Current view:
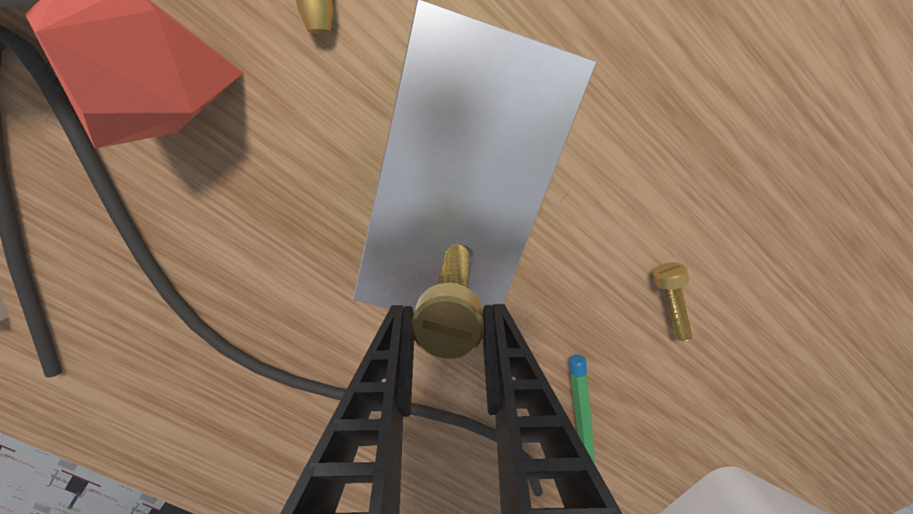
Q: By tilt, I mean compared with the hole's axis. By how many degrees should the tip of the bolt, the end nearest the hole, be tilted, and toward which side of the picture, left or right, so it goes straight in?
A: 4° to the left
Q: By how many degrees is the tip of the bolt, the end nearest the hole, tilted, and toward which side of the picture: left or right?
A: 4° to the right
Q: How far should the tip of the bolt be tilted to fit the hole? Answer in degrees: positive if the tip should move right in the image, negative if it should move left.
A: -4°
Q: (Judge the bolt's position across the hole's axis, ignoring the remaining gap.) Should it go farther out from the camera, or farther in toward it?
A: Farther out from the camera, 1.2 mm.
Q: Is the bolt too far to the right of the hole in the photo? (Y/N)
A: N
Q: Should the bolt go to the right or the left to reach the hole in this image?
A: The right
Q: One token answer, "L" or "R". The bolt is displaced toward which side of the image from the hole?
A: L
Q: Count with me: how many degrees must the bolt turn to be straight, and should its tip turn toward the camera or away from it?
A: 2 degrees, toward the camera.
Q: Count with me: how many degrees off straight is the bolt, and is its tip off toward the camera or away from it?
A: 2 degrees, away from the camera.
